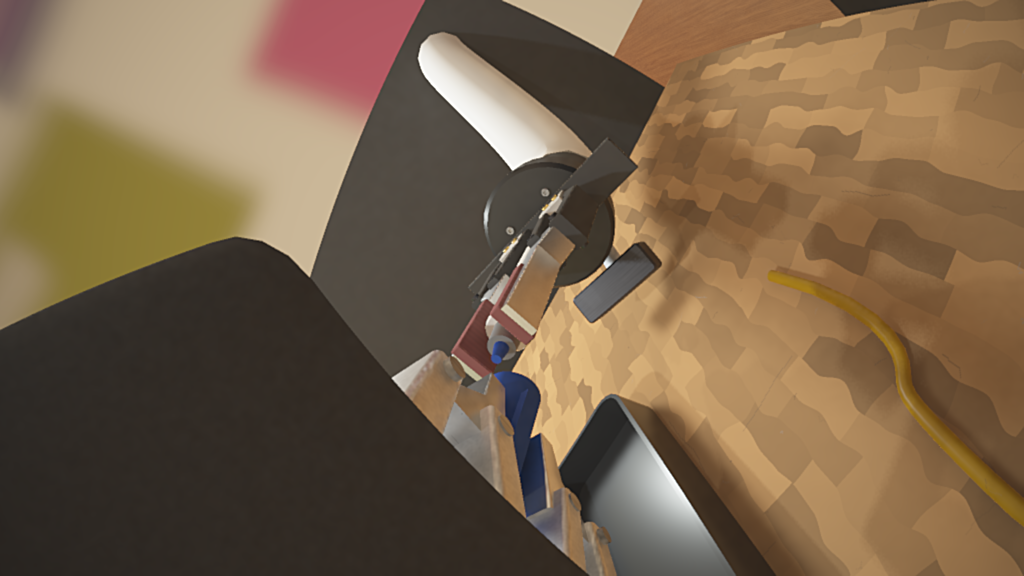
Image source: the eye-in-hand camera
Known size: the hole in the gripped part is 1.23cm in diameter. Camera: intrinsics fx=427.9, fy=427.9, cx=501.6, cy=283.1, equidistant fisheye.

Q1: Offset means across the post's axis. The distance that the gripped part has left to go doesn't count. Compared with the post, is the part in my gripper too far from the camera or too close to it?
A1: It's too close to the camera.
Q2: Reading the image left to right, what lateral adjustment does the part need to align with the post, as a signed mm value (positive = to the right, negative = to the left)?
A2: -8.7 mm
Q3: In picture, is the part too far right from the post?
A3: Yes
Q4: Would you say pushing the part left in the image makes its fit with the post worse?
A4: No
